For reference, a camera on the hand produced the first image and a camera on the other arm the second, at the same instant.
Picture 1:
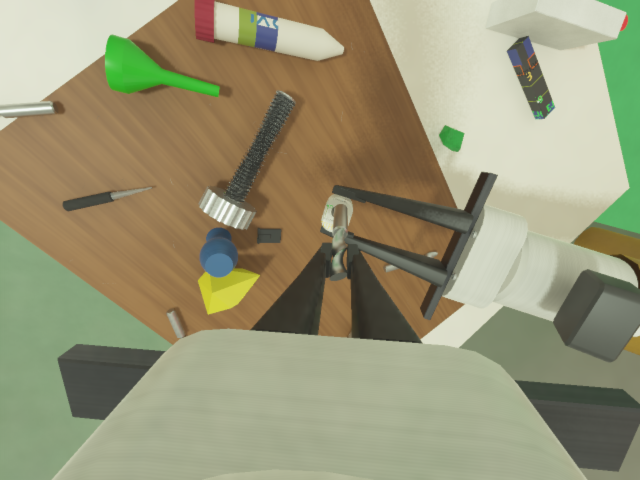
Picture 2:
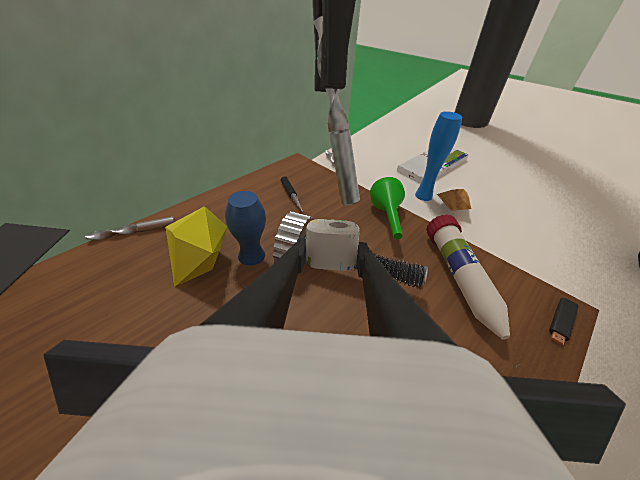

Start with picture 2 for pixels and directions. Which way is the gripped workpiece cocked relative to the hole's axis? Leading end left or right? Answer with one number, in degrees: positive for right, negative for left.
13
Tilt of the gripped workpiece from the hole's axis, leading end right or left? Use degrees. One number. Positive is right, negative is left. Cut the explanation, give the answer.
13
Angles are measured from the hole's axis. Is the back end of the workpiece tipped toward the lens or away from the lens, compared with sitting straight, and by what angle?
Toward the lens, 5°
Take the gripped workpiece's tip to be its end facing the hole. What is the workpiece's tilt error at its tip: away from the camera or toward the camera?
The tip is off by 5° away from the camera.
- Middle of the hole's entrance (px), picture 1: [337, 212]
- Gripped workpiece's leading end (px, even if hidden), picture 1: [340, 209]
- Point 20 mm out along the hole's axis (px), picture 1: [337, 218]
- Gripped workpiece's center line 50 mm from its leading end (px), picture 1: [339, 248]
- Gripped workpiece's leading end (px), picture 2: [350, 202]
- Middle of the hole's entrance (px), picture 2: [338, 225]
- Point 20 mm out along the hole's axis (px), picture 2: [341, 185]
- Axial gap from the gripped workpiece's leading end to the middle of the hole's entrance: 12.0 mm
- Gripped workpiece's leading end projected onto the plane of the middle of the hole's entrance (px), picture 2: [348, 226]
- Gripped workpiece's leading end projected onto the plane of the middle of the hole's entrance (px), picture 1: [341, 206]
